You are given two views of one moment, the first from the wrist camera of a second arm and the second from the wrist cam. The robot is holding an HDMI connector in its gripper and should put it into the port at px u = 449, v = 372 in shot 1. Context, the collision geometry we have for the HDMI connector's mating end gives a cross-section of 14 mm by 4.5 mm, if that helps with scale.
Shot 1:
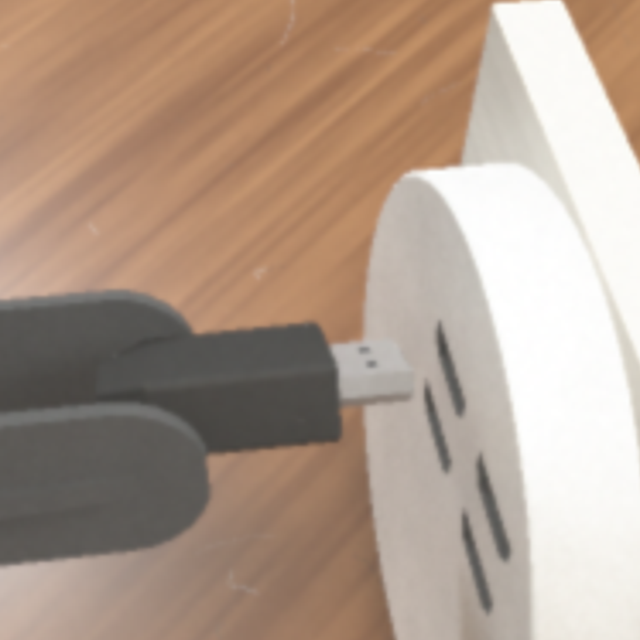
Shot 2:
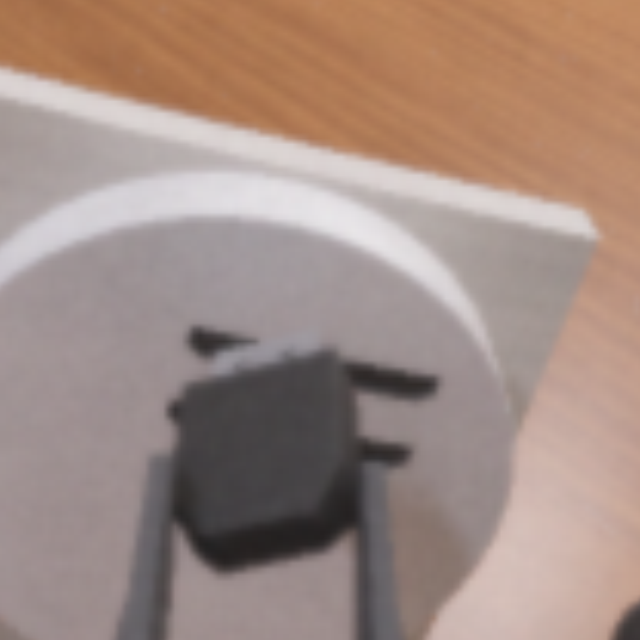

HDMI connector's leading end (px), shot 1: [403, 371]
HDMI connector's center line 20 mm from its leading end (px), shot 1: [241, 387]
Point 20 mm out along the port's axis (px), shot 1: [294, 388]
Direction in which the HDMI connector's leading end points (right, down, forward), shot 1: [0.99, -0.10, 0.01]
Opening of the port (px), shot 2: [238, 351]
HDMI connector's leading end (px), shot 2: [271, 353]
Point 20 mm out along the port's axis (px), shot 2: [241, 435]
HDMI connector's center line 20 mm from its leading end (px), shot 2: [267, 447]
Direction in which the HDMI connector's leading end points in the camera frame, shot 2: [-0.02, -0.35, 0.94]
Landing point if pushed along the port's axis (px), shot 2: [269, 325]
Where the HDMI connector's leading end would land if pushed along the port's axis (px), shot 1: [461, 365]
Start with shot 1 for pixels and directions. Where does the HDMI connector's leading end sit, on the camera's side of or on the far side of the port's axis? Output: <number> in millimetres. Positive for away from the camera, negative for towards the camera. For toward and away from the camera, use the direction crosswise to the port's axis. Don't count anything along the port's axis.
-5.8
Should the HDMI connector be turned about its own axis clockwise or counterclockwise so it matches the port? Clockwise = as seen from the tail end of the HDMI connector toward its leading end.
Clockwise
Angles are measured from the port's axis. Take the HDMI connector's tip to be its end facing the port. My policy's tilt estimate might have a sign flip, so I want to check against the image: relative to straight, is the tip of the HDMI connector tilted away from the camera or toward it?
The tip is tilted toward the camera.
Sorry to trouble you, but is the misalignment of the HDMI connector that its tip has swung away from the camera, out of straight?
No
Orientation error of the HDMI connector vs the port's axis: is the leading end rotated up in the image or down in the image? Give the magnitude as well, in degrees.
0°
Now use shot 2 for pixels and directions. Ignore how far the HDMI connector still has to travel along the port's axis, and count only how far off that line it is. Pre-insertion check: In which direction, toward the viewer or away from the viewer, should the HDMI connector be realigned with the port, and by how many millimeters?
Away from the viewer, 3.8 mm
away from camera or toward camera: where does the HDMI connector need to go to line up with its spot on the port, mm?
away from camera, 3.8 mm
